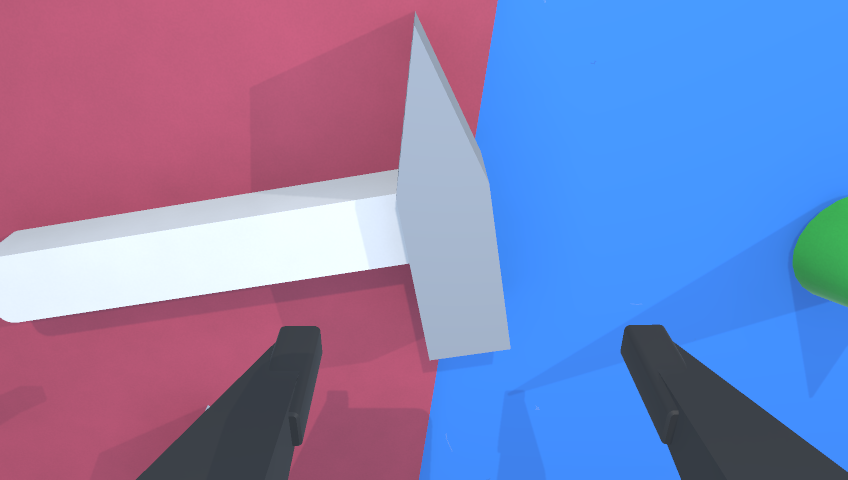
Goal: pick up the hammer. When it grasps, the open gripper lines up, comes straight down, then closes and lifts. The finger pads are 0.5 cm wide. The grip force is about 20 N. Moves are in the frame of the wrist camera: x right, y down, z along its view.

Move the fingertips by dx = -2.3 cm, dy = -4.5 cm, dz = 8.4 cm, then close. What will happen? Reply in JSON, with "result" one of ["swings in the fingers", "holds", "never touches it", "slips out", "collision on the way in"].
{"result": "collision on the way in"}

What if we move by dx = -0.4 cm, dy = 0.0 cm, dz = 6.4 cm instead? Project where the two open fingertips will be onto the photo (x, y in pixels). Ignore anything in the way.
(341, 307) and (544, 307)

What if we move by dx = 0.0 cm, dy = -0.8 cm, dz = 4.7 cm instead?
(348, 287) and (570, 286)

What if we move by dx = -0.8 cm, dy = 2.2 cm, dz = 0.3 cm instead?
(288, 439) and (583, 437)
